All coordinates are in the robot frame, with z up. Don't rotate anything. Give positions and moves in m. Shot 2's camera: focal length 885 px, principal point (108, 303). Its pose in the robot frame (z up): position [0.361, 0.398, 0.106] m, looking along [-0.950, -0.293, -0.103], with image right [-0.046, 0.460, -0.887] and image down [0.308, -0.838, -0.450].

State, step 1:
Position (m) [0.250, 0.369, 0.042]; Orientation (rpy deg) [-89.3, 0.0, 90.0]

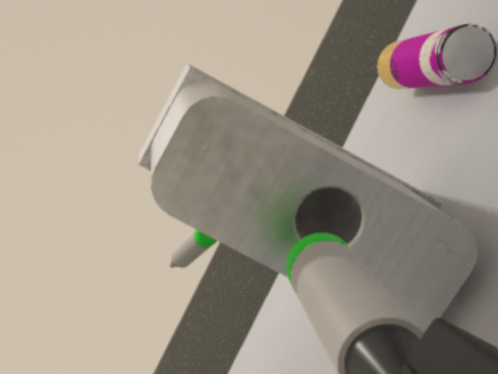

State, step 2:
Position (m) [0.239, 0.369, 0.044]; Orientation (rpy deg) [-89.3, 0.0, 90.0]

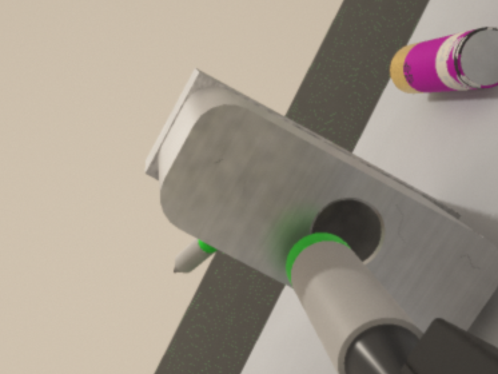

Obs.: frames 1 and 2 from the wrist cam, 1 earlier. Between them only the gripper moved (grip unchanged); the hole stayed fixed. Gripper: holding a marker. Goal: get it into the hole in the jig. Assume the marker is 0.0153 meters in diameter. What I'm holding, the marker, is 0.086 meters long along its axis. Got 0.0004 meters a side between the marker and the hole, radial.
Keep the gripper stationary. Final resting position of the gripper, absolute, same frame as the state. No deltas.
[0.239, 0.369, 0.044]
